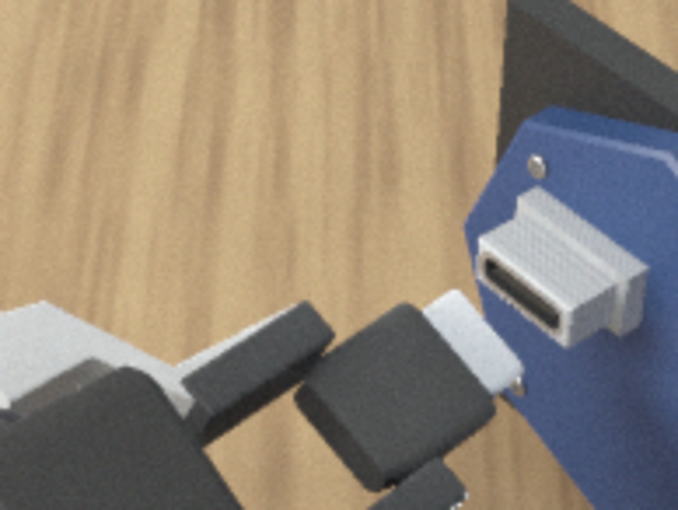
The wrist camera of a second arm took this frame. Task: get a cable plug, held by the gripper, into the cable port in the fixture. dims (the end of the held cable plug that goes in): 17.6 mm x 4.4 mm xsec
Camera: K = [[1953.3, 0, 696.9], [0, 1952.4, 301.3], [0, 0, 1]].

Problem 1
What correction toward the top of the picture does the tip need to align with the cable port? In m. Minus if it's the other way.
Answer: 0.003
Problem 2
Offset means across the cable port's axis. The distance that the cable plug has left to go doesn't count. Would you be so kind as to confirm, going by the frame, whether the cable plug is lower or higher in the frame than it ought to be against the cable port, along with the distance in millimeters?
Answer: Lower, 3 mm
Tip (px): (486, 333)
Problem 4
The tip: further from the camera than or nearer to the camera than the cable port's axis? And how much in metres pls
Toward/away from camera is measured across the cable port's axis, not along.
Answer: 0.003 m further
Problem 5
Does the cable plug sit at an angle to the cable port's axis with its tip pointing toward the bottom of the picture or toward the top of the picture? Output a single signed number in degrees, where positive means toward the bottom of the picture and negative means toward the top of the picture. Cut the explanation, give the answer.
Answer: -4
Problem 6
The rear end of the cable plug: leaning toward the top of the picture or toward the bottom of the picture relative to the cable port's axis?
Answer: Down
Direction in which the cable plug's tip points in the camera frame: [0.61, -0.47, 0.64]
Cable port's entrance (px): (521, 293)
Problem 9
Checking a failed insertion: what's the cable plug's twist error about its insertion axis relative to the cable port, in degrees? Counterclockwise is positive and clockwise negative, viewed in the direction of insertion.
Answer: -26°
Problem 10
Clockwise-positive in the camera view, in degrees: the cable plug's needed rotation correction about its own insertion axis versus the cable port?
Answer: -26°
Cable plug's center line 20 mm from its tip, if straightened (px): (388, 390)
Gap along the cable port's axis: 0.007 m
